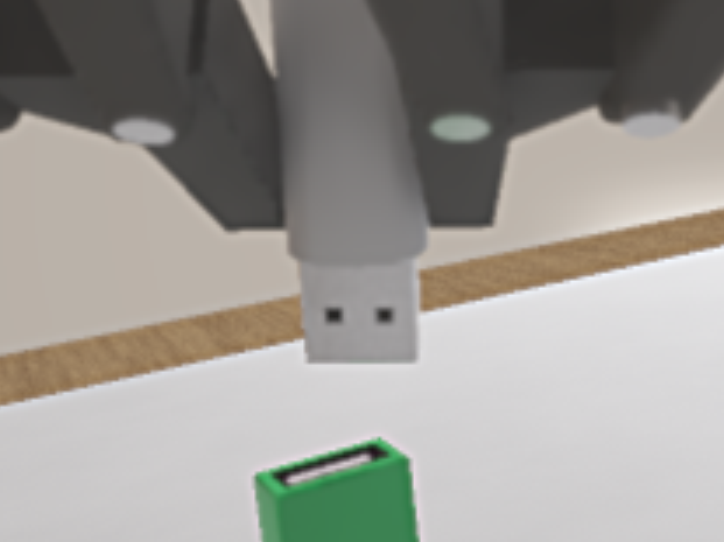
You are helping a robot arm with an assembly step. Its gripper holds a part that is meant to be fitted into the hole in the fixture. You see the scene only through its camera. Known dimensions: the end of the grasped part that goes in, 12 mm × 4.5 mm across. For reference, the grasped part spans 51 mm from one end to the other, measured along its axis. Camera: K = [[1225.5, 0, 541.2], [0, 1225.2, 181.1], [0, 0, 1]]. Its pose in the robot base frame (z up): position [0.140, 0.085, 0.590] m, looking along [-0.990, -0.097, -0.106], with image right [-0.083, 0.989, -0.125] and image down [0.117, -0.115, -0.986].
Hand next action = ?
Tilt the part's rear end 3 degrees left and 9 degrees to the far side, pivoting on its tip. Twist it 30 degrees counterclockwise, as seen from its rear end. Move the part 4.9 mm left and 2.9 mm to the far side. Then push it straight in.

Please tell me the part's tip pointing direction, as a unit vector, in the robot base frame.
[-0.19, -0.13, -0.97]

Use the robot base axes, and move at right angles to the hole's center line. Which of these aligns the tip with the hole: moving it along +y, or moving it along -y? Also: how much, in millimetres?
5.5 mm -y

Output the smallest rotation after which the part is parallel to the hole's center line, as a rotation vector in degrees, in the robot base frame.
[5, -8, 0]
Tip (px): [364, 355]
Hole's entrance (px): [331, 464]
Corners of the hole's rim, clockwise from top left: [268, 473], [374, 442], [393, 455], [284, 488]
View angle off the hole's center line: 69 degrees
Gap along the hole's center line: 12.8 mm
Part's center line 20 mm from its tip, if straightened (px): [343, 173]
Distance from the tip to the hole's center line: 5.7 mm
